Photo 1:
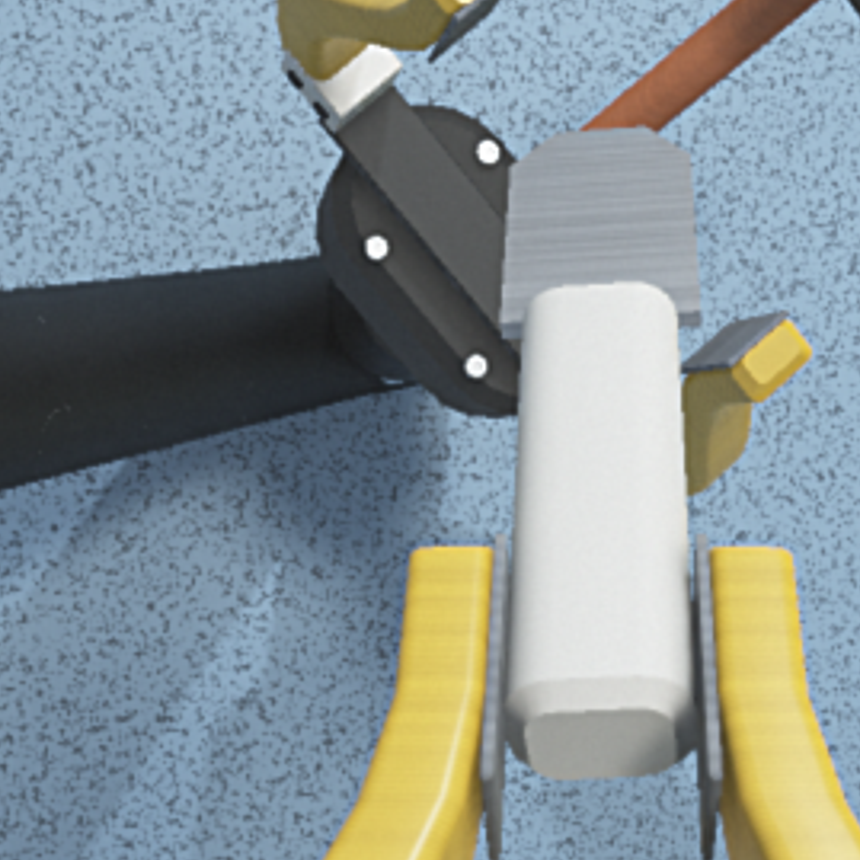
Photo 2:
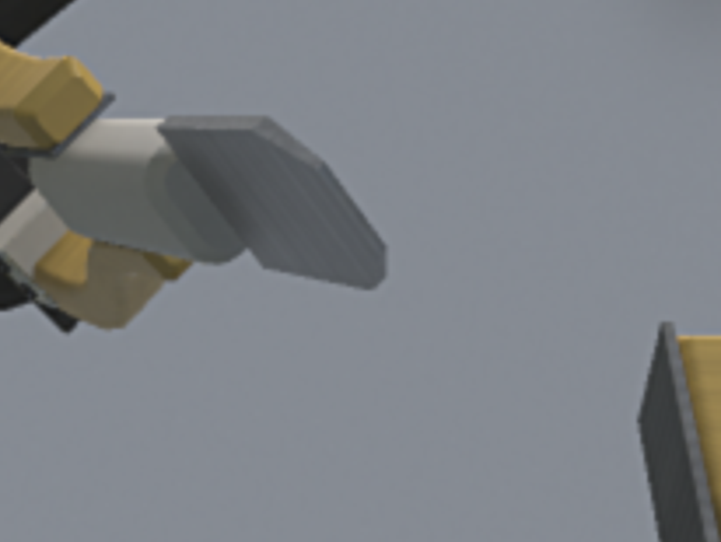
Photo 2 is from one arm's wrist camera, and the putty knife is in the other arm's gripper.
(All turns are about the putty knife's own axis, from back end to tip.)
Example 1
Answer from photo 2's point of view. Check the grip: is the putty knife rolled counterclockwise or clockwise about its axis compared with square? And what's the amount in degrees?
4° clockwise
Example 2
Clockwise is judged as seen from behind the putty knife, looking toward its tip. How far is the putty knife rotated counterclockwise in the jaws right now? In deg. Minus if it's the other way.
+4
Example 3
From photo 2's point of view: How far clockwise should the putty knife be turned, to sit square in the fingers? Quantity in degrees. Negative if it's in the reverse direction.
-4
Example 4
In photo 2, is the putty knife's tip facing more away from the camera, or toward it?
Toward
